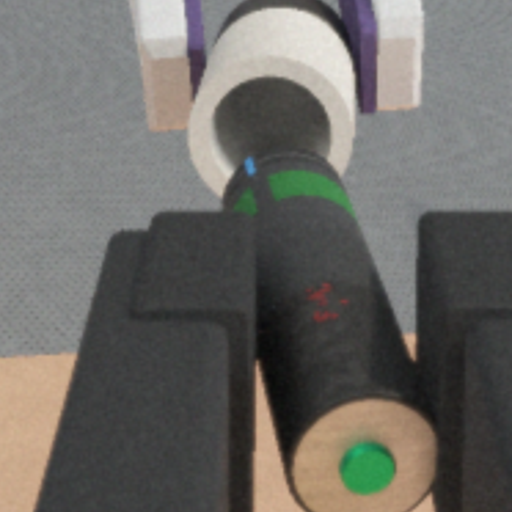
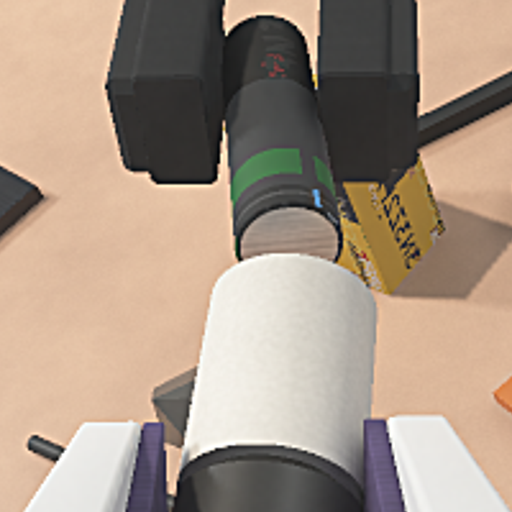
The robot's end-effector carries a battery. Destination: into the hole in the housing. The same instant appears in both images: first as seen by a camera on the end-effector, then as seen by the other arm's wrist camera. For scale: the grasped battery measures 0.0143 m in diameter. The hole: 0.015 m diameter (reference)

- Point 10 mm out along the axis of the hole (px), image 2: (301, 248)
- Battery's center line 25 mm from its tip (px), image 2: (275, 139)
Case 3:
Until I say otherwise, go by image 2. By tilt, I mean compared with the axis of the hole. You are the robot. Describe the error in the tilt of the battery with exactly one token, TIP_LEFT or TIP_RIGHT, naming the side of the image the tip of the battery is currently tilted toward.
TIP_RIGHT
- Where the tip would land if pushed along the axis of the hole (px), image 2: (278, 327)
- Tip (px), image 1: (282, 201)
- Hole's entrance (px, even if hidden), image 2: (294, 309)
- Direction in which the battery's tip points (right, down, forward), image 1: [-0.16, -0.34, 0.93]
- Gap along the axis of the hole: 13.5 mm
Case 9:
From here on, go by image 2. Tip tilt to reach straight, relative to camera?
10° away from the camera.
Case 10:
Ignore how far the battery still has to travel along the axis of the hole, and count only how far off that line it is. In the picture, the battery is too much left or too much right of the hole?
Too much left
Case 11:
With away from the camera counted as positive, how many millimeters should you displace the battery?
-3.9 mm
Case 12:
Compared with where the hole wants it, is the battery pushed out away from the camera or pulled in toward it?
Pushed out
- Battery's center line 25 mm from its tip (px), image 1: (319, 315)
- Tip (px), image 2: (289, 247)
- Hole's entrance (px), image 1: (270, 135)
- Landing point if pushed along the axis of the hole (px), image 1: (287, 164)
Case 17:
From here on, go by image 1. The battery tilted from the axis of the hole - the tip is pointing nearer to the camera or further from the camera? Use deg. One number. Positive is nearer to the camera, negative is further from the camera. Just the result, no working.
6
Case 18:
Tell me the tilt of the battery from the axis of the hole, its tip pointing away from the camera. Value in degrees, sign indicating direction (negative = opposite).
-6
